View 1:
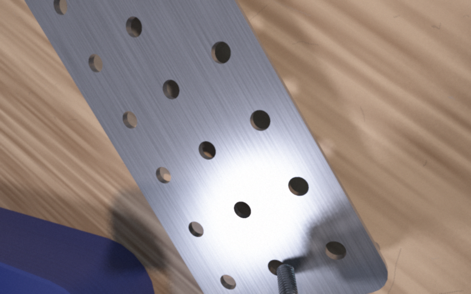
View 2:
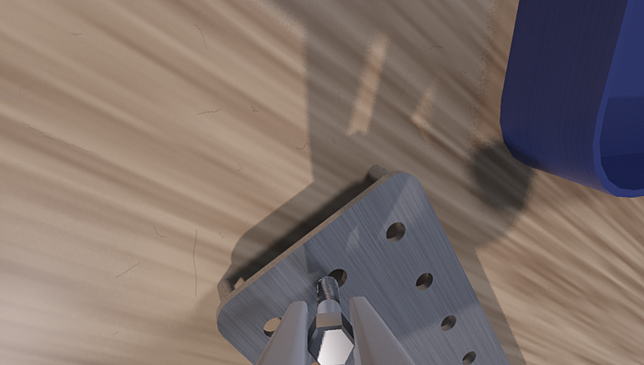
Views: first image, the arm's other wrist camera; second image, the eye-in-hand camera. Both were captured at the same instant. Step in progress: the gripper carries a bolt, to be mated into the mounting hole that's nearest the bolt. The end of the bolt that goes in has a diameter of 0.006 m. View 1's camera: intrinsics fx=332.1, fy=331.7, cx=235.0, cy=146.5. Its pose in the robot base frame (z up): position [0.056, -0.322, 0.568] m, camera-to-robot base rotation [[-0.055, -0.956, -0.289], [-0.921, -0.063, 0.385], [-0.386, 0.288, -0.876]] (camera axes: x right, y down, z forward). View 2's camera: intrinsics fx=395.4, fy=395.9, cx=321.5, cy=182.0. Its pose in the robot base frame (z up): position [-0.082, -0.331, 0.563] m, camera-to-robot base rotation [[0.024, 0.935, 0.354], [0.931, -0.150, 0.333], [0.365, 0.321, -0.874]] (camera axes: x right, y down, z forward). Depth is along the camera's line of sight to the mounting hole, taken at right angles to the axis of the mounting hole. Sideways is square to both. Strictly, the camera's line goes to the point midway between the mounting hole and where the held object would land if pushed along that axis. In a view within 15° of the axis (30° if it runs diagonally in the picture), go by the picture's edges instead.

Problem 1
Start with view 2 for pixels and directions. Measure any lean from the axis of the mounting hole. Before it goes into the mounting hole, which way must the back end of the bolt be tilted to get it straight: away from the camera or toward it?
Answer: The back end must be tilted 17.7° away from the camera.
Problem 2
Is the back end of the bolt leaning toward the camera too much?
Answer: Yes
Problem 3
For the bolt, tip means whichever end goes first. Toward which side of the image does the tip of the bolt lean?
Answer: Right
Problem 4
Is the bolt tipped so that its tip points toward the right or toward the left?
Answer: Its tip points toward the right.
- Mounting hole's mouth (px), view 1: [276, 267]
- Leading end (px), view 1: [285, 270]
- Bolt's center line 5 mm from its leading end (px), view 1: [286, 282]
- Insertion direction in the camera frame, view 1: [0.39, -0.29, 0.88]
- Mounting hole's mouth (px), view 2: [336, 278]
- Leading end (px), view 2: [327, 285]
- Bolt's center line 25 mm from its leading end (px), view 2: [330, 339]
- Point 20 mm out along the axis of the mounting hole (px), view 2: [369, 323]
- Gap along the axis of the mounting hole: 1.2 mm
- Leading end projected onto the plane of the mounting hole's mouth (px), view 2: [326, 283]
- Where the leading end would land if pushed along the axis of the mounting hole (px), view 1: [286, 268]
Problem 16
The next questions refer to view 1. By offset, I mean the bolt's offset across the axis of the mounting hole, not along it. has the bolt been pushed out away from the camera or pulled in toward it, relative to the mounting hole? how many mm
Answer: pulled in toward the camera, 1.7 mm
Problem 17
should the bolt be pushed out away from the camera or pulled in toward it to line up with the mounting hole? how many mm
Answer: pushed out away from the camera, 1.7 mm
